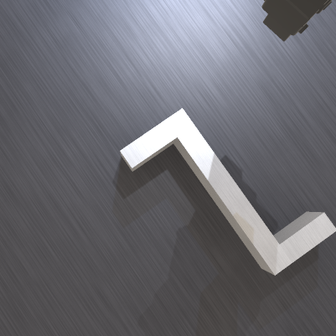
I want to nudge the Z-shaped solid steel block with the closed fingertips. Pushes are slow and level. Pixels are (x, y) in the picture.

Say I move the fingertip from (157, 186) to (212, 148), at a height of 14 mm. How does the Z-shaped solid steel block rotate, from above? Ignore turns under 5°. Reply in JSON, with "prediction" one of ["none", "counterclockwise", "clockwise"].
{"prediction": "clockwise"}
